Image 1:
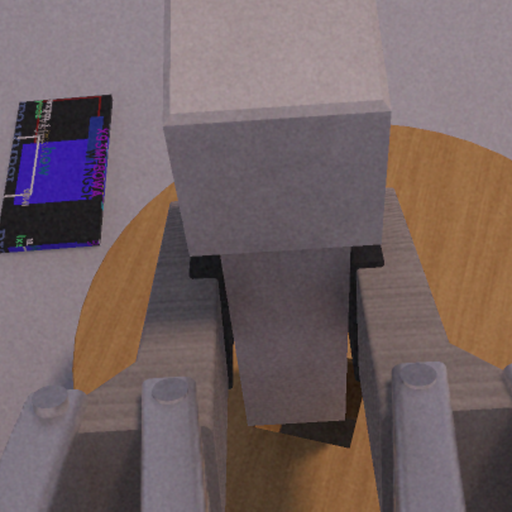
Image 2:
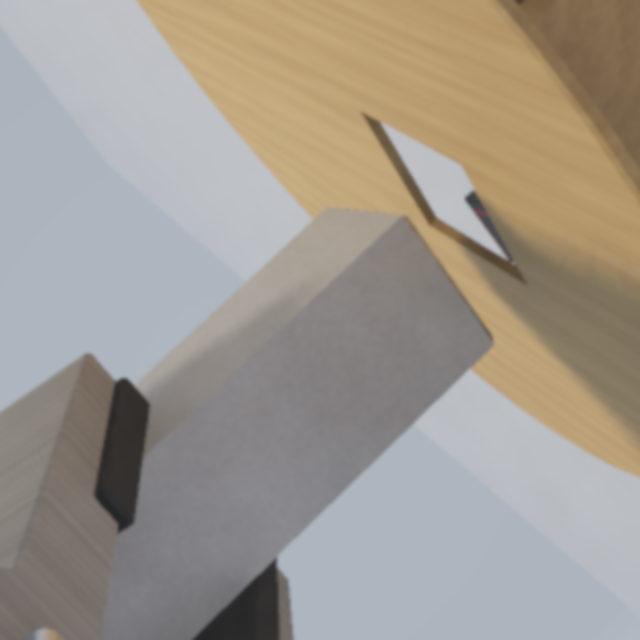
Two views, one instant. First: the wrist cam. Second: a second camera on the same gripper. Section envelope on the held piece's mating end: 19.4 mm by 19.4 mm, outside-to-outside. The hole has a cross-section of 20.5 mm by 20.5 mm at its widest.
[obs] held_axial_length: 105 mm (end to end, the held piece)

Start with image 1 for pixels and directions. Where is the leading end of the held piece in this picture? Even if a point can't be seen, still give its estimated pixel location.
[293, 379]

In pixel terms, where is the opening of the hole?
[313, 394]

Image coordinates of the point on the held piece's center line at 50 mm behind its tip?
[285, 254]

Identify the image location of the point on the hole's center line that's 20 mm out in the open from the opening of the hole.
[308, 343]

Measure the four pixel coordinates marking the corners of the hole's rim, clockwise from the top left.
[279, 344], [371, 362], [349, 448], [253, 426]

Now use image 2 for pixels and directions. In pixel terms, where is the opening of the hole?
[443, 198]

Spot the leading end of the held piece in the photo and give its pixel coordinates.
[412, 269]

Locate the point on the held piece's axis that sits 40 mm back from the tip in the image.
[167, 501]

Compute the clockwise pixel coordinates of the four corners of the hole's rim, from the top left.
[359, 110], [460, 165], [528, 286], [428, 225]

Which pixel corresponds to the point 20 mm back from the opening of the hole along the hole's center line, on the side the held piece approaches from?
[319, 311]

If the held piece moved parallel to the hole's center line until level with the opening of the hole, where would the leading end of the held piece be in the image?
[464, 222]

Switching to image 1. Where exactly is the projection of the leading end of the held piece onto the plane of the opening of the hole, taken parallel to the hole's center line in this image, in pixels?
[296, 399]

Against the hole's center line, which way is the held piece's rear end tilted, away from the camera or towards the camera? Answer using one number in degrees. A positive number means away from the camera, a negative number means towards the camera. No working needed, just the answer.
-6

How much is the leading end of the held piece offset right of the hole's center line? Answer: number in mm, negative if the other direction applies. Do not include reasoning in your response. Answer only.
-4

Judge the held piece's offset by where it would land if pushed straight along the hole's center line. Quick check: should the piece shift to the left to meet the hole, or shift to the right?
It should shift to the right.

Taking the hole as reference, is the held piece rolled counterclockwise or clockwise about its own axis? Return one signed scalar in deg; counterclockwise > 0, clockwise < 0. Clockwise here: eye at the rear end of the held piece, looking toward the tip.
18

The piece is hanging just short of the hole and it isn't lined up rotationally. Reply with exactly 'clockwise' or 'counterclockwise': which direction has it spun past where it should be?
counterclockwise

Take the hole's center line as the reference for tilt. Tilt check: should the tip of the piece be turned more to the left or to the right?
right

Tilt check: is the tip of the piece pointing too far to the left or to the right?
left
